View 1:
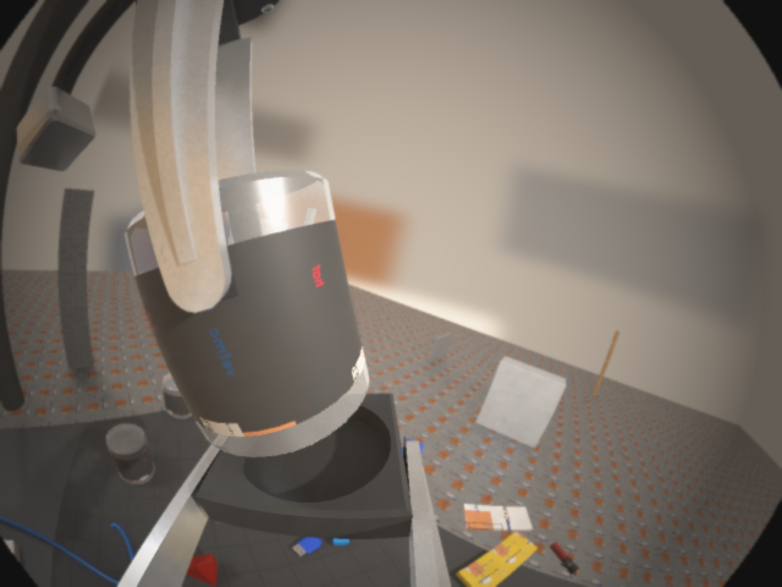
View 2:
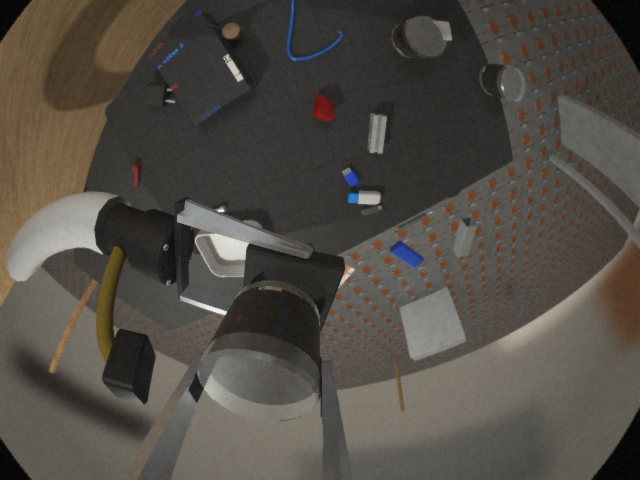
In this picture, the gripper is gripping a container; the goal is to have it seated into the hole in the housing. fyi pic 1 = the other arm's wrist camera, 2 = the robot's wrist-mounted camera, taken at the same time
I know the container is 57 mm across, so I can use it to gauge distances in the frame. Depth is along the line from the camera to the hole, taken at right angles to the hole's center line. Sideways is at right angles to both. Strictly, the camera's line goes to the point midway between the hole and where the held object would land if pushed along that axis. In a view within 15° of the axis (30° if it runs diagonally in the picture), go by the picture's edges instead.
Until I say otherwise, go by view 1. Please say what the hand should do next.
Swing the container's rear end 10° to the right, pivoting on its leading end. Shift the container 7.0 mm to the right and 4.1 mm further from the camera. Then guide it straight in.
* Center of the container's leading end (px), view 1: [282, 395]
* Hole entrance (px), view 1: [312, 440]
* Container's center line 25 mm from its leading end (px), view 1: [256, 324]
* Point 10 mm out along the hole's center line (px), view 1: [308, 420]
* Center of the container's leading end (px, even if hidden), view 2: [275, 317]
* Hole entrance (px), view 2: [286, 299]
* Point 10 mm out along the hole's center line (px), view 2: [285, 308]
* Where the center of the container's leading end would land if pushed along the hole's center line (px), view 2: [279, 292]
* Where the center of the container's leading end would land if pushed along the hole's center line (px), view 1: [295, 450]
